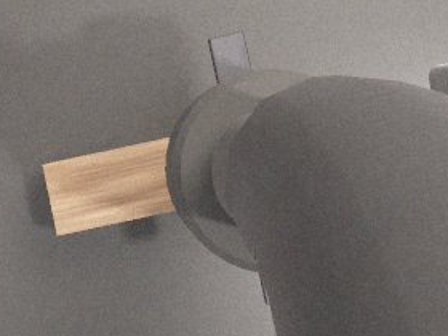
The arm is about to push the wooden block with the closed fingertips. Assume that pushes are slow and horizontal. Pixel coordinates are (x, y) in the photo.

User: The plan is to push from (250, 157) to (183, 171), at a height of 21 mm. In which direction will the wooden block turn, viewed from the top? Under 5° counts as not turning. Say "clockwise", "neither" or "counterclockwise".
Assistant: neither

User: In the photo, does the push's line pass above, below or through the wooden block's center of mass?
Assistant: Through it

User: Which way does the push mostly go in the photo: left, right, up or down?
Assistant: left
